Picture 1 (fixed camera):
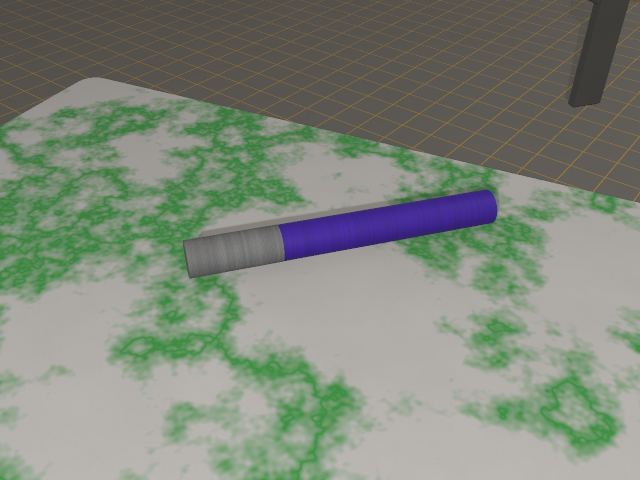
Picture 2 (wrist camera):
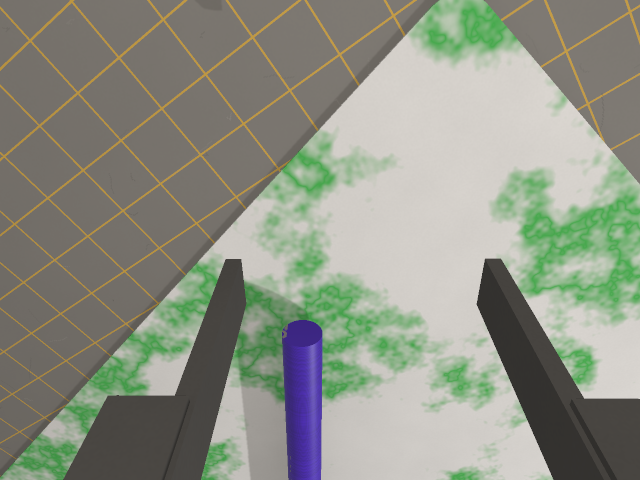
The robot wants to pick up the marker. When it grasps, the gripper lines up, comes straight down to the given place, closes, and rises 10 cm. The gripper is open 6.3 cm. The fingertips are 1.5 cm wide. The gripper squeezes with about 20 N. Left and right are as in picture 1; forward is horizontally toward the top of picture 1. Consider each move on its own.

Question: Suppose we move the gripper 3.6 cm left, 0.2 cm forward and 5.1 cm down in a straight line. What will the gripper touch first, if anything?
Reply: The table

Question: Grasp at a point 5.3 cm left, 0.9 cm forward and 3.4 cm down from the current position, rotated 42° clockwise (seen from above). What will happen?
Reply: It slips out as the fingers close.

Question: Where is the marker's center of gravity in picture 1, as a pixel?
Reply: [345, 231]

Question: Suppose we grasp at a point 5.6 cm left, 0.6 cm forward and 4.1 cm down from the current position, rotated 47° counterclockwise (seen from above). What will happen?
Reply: A finger catches its edge, and pushes it aside.

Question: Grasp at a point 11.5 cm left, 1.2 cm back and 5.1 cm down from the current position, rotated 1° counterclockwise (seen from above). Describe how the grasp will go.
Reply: A finger hits the table on the way in.

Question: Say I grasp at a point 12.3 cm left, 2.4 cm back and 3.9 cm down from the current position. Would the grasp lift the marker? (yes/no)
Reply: yes

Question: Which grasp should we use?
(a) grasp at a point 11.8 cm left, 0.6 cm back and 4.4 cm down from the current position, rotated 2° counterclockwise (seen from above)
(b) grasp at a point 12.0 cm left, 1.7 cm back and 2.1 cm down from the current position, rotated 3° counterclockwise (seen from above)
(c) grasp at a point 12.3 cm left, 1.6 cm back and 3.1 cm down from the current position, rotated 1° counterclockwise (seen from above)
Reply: (a)

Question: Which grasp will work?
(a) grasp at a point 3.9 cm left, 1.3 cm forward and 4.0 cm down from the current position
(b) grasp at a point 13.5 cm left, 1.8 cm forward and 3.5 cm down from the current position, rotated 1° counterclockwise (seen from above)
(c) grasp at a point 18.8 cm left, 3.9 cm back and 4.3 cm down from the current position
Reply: (c)
